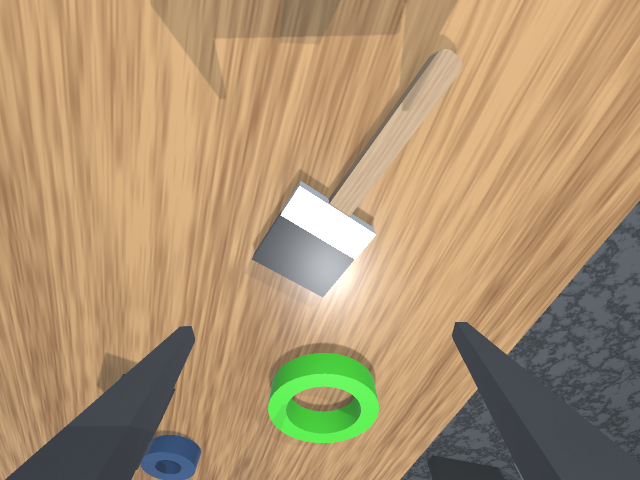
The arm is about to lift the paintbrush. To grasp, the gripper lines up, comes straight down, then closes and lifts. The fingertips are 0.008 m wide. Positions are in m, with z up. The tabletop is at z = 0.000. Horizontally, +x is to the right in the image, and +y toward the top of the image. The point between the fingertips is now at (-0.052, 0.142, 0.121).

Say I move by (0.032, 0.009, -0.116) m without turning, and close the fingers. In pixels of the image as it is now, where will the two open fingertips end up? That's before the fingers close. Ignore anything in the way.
(296, 207) and (434, 205)

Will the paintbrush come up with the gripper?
No

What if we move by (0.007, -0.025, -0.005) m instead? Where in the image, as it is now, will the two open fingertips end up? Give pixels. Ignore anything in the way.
(225, 366) and (454, 363)

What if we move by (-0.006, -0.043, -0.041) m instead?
(224, 335) and (398, 332)
